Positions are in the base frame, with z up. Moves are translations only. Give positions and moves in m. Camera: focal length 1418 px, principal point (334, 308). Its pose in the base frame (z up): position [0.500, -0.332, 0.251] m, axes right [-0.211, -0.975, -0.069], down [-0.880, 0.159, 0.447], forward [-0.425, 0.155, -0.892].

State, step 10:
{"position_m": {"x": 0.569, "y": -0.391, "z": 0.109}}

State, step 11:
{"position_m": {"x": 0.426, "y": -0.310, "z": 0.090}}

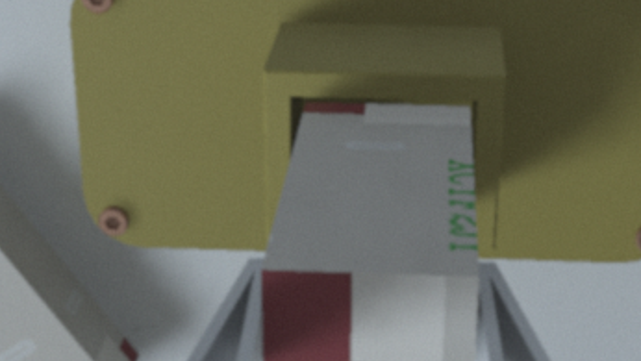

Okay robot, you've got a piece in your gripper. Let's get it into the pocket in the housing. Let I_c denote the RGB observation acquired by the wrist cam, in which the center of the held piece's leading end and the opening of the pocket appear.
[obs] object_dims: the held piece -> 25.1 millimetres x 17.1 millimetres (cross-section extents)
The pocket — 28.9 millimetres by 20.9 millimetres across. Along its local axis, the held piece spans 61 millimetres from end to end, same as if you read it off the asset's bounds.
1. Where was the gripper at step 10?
{"x": 0.569, "y": -0.391, "z": 0.109}

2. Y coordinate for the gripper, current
-0.310

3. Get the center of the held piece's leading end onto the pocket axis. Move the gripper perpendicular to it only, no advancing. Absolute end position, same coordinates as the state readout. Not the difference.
{"x": 0.425, "y": -0.309, "z": 0.090}
